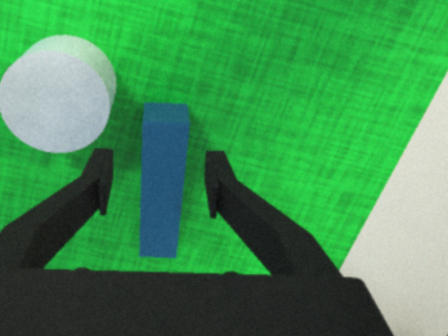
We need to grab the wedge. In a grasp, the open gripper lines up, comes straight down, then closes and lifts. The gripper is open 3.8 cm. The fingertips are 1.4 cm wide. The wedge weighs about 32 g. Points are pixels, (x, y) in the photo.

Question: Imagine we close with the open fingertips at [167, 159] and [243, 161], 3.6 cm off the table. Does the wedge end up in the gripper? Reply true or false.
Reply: false
